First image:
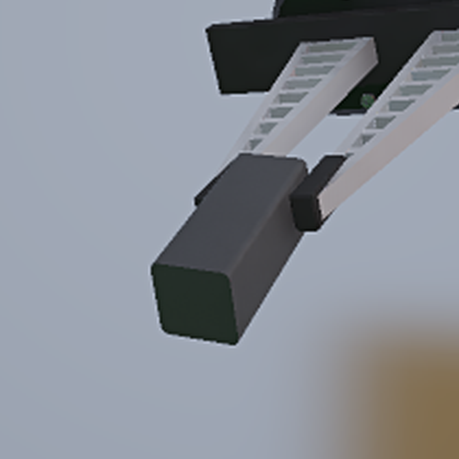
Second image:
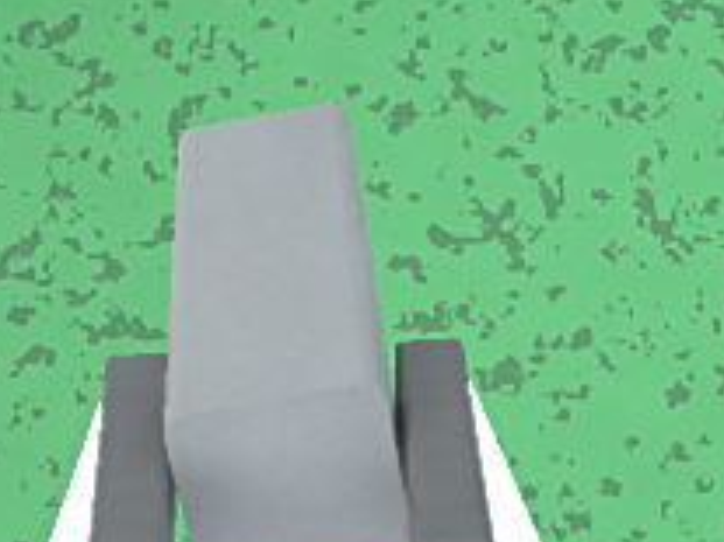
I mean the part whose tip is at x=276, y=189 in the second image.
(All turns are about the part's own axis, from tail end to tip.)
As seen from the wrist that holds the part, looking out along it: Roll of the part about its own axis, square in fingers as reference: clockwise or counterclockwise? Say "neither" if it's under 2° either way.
counterclockwise
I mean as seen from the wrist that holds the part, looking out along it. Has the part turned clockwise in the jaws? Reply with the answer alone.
no
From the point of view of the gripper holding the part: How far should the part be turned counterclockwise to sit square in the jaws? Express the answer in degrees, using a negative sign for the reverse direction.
-8
